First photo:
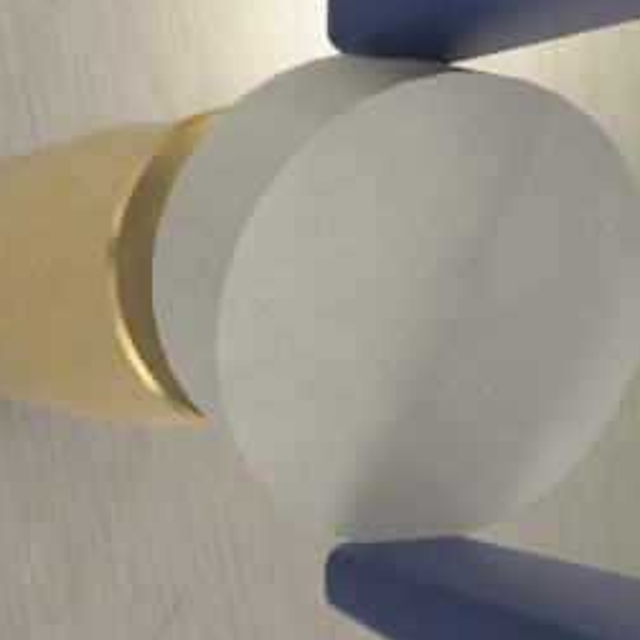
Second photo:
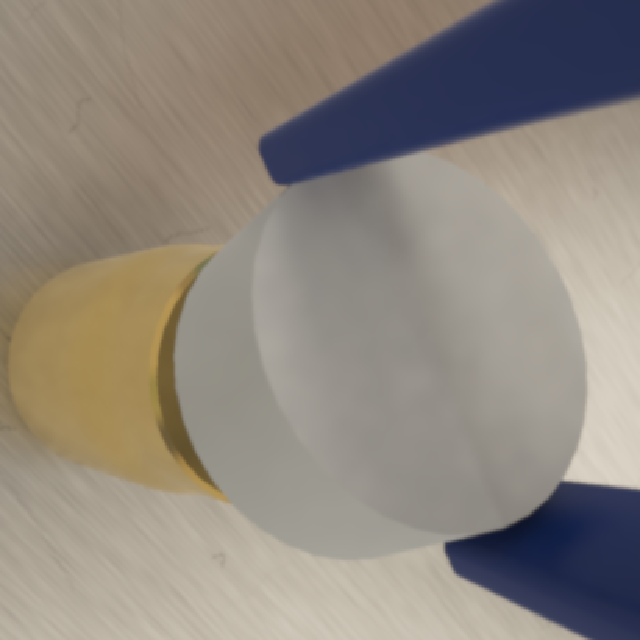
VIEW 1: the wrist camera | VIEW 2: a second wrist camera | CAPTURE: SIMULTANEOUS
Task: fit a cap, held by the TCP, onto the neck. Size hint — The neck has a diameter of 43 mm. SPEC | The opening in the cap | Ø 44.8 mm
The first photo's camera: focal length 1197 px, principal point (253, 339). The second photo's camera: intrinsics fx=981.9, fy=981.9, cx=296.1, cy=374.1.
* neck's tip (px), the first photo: (261, 270)
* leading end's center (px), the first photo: (353, 266)
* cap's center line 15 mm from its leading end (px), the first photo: (412, 301)
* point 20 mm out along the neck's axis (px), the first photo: (349, 266)
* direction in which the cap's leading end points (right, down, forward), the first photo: [-0.35, -0.30, 0.89]
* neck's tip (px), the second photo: (279, 374)
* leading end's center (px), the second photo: (337, 383)
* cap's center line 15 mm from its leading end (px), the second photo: (398, 350)
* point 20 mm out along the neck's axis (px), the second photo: (349, 378)
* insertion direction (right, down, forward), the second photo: [-0.50, -0.03, 0.86]
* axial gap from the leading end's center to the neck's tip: 18.9 mm
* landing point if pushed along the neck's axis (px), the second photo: (272, 379)
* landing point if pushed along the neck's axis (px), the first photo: (270, 270)
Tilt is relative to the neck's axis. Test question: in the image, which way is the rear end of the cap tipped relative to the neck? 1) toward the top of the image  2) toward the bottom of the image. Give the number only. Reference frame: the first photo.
2
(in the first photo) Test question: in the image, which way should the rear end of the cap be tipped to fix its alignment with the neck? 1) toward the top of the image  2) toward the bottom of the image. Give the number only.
1
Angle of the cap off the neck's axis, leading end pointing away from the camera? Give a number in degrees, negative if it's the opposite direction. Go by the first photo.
9.9
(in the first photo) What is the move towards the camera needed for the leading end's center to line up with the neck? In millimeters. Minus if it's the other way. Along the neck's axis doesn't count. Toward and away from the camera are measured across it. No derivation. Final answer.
1.4
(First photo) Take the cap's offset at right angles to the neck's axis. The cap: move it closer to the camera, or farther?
Closer
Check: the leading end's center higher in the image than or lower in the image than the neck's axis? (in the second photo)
lower
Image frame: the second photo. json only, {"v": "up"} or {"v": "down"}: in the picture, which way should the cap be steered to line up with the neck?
{"v": "up"}
